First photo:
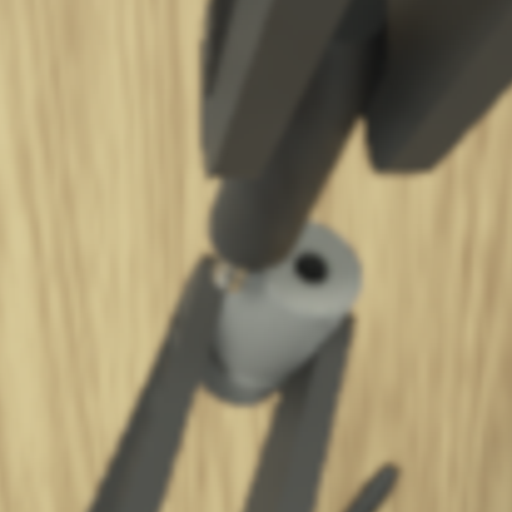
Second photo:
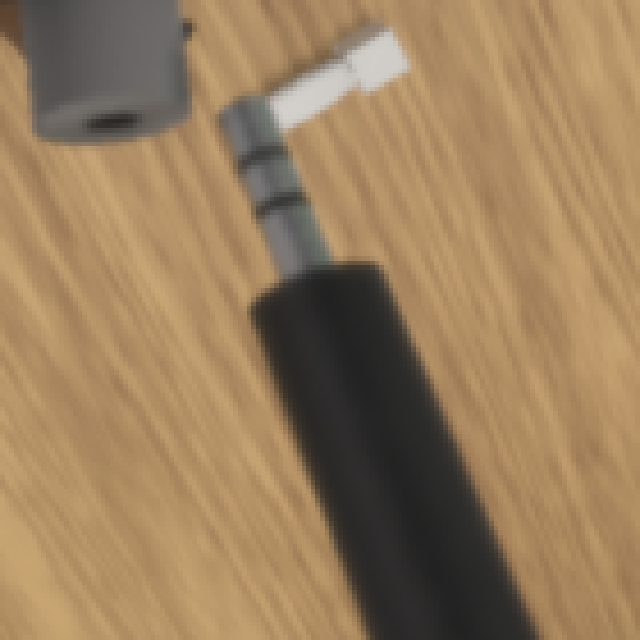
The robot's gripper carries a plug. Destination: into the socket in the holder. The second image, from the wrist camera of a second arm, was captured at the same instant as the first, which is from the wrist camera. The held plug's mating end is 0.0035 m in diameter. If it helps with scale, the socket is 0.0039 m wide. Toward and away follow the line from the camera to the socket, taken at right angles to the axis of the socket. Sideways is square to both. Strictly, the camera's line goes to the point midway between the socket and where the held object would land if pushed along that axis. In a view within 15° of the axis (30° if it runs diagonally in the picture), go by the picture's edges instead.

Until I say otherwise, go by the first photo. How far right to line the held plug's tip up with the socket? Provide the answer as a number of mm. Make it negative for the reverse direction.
5.6
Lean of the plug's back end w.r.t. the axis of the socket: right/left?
Left
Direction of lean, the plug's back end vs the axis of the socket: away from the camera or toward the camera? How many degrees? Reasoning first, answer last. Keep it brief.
If it were straight, the plug would be seen about 34° from end-on
It's seen about 19° from end-on
Its back end leans 34 - 19 = 15° toward the camera, so its tip points away from the camera
Answer: Toward, 15°
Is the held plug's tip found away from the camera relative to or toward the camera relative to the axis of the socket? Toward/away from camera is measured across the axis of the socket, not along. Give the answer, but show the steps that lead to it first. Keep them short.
The first photo: tip at (232, 277), socket at (311, 268)
The second photo: tip at (240, 105), socket at (112, 121)
Let g be the gap along the axis, d the offset away from the first photo's camera, and s the offset to the right in the first photo
s ≈ -5.6 mm
In the first photo it looks -5.1 mm out along the axis: 0.59 g + 0.81 d + 0.02 s = -5.1
In the second photo it looks 0.1 mm out along the axis: 0.95 g + 0.26 d - 0.14 s = 0.1
Solving: g = 1.2 mm, d = -7.0 mm
Answer: Toward
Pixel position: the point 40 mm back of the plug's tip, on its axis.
(304, 102)
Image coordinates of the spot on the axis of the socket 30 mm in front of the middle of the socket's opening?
(450, 91)
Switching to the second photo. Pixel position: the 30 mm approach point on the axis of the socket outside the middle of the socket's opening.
(161, 560)
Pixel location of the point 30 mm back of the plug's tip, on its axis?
(414, 544)
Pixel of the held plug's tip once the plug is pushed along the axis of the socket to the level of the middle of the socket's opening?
(238, 88)
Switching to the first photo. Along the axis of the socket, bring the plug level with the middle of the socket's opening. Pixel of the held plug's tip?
(229, 282)
